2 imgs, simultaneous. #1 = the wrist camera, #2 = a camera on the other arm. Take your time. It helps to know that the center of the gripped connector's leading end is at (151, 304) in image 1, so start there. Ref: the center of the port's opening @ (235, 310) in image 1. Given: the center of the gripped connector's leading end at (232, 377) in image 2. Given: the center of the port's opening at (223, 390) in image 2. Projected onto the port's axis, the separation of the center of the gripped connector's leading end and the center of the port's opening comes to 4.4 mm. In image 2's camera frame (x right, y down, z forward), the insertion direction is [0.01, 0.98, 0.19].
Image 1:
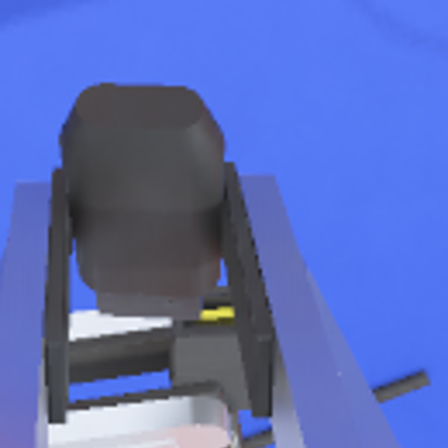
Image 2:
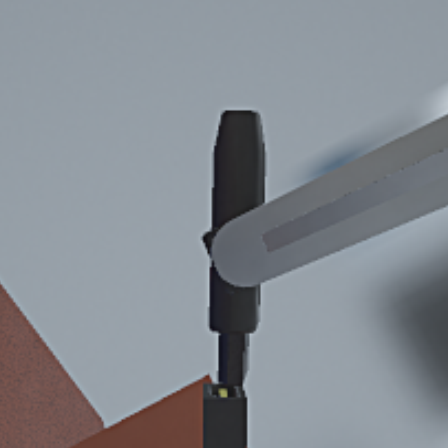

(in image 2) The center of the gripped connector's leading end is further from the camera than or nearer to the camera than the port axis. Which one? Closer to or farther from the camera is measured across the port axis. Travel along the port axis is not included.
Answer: nearer
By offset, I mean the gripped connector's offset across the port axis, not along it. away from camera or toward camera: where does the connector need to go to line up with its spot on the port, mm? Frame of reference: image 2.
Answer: away from camera, 12 mm
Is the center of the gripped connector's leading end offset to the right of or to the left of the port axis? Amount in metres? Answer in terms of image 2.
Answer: right, 0.002 m
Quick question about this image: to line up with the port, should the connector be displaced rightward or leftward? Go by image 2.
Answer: It should be displaced leftward.
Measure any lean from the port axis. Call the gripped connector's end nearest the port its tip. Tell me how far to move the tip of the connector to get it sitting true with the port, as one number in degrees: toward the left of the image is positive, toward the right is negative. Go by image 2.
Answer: -2°
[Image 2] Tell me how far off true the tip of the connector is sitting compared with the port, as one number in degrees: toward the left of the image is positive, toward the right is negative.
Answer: 2°
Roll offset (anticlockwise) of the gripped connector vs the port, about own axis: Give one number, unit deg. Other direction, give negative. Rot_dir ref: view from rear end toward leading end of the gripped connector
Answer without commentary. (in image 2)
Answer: -7
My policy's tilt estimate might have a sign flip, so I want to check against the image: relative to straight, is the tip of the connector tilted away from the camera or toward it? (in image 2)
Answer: The tip is tilted away from the camera.
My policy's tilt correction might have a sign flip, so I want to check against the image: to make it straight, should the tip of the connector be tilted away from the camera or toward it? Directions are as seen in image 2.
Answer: The tip should be tilted toward the camera.
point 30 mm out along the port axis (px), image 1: (250, 181)
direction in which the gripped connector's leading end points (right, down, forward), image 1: [0.06, 0.64, 0.77]
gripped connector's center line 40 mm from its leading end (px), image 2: (241, 140)
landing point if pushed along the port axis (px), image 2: (232, 401)
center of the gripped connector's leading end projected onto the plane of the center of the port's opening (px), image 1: (150, 320)
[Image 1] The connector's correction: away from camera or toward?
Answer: Away from the camera.
